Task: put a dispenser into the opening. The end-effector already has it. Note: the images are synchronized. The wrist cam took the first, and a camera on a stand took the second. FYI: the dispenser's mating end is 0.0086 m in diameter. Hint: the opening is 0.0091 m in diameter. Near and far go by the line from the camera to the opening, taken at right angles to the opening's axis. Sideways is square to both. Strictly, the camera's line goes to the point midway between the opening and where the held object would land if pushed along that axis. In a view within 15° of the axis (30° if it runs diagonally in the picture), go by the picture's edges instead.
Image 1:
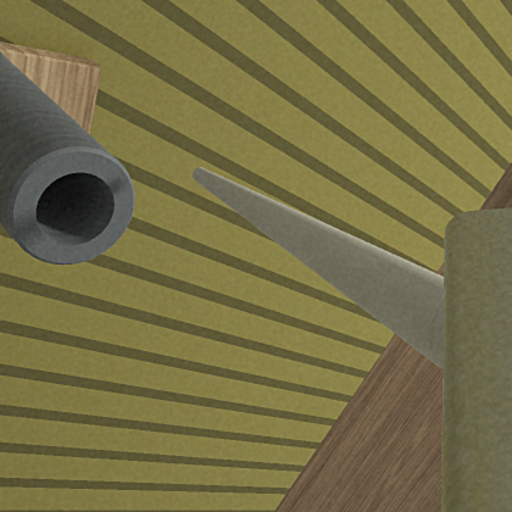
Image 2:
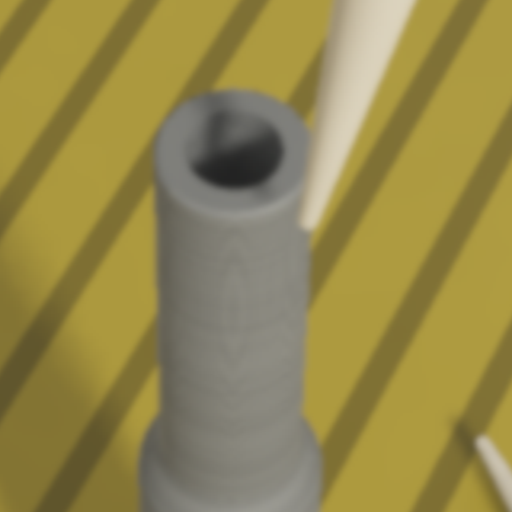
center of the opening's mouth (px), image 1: (76, 209)
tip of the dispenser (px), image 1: (199, 174)
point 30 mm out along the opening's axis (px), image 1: (226, 361)
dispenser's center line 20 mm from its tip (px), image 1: (309, 240)
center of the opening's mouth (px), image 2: (234, 149)
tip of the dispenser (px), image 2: (307, 220)
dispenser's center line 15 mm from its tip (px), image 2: (337, 117)
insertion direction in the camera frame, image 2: [0.03, 0.65, 0.76]
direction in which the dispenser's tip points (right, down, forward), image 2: [-0.11, 0.63, 0.77]
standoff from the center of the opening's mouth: 5 mm
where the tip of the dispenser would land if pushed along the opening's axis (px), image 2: (306, 256)
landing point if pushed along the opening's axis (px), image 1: (174, 152)

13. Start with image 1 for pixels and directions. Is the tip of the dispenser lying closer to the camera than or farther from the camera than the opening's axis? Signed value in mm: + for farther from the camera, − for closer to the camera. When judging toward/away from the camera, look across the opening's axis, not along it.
+4

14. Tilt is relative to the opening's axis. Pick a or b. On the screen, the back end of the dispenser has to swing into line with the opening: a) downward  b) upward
a

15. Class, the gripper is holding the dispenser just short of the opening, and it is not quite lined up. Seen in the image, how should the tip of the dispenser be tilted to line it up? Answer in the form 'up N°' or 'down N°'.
up 6°

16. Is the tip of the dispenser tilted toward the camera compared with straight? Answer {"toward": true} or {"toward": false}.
{"toward": false}

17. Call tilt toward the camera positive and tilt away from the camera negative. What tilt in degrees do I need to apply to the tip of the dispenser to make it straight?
+5°

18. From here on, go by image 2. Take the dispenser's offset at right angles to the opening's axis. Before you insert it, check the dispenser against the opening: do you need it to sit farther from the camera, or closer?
Farther

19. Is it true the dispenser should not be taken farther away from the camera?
No
